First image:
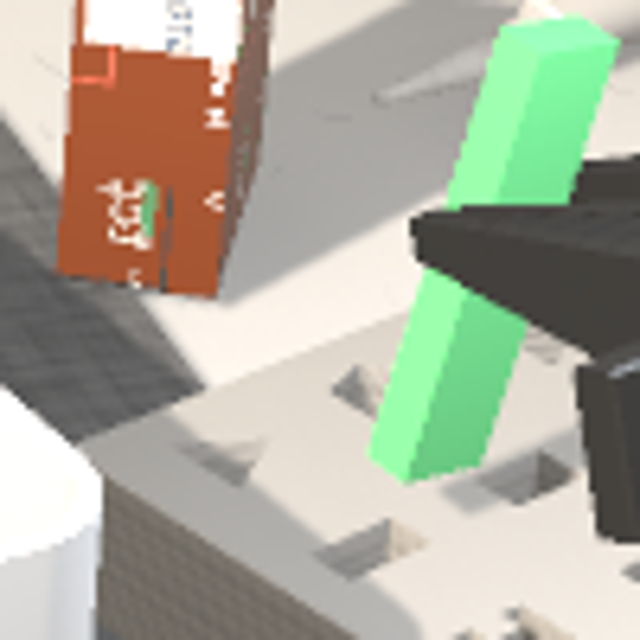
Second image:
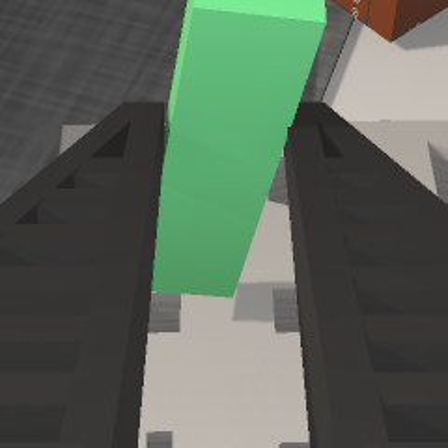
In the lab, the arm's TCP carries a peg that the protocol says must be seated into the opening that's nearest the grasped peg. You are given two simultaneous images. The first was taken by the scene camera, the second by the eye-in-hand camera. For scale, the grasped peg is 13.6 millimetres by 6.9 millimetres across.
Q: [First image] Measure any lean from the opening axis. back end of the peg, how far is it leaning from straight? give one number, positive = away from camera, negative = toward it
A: +3°

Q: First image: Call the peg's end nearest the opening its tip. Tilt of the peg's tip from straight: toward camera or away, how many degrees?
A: Toward, 3°

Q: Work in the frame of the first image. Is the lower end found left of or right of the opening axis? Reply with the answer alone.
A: Right

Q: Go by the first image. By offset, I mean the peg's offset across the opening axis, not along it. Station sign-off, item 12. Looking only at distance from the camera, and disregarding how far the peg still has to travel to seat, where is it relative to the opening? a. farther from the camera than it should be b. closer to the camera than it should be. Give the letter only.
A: a

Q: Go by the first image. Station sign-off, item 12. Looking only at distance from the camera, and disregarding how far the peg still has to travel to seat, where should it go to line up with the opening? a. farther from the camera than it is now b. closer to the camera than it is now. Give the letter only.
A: b

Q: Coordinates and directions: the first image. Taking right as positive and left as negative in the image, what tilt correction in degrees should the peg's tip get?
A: 10°

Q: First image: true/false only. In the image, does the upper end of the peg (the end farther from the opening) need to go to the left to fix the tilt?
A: true
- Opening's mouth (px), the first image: (371, 548)
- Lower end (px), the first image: (424, 459)
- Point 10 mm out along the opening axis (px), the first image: (378, 478)
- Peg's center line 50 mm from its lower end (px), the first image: (539, 100)
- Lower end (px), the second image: (187, 273)
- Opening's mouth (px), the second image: (134, 312)
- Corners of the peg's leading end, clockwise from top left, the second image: (142, 249), (233, 256), (232, 297), (139, 290)
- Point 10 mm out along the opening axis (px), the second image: (130, 274)
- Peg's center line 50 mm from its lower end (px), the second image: (245, 47)
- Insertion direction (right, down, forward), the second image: [0.00, 0.67, 0.74]
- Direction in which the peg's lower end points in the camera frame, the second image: [-0.15, 0.59, 0.79]
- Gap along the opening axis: 0.009 m
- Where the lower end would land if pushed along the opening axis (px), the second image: (188, 308)
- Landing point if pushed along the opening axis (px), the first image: (416, 525)
